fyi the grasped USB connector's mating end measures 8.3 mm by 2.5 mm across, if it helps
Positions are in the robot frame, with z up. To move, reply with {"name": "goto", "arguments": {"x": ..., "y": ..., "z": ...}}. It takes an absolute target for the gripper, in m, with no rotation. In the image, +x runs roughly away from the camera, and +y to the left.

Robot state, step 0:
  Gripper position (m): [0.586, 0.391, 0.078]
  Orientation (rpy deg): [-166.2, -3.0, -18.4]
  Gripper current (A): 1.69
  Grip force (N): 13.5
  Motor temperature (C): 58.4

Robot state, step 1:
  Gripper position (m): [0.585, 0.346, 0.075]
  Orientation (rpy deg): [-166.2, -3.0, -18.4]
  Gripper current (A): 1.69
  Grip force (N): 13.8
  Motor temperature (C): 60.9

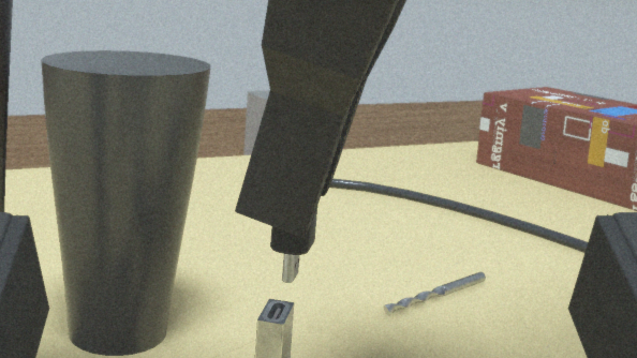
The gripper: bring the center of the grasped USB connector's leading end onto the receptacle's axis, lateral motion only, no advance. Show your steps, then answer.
Now at [0.585, 0.346, 0.075]
Move by [0.001, 0.002, 0.000]
x: 0.585 + 0.001 = 0.586
y: 0.346 + 0.002 = 0.348
z: 0.075 + 0.000 = 0.075
So: {"name": "goto", "arguments": {"x": 0.586, "y": 0.348, "z": 0.075}}
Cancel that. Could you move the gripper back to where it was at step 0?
{"name": "goto", "arguments": {"x": 0.586, "y": 0.391, "z": 0.078}}
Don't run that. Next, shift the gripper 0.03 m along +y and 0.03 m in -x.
{"name": "goto", "arguments": {"x": 0.555, "y": 0.376, "z": 0.075}}
